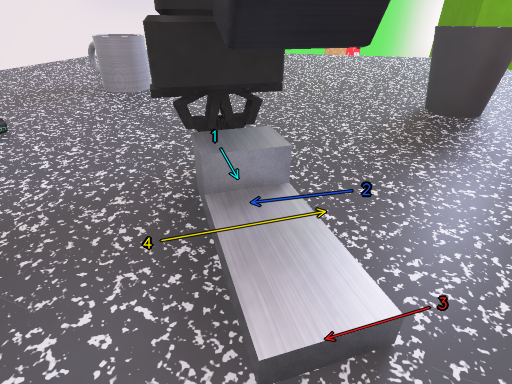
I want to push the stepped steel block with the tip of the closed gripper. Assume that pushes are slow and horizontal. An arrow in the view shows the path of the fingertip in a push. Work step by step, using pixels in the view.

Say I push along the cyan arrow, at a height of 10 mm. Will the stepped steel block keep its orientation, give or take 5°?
Center of mass: (256, 204)
Path: (220, 148) to (237, 178)
The line of the push goes through the center of mass.
That leaves almost no lever to turn it.
Answer: Yes
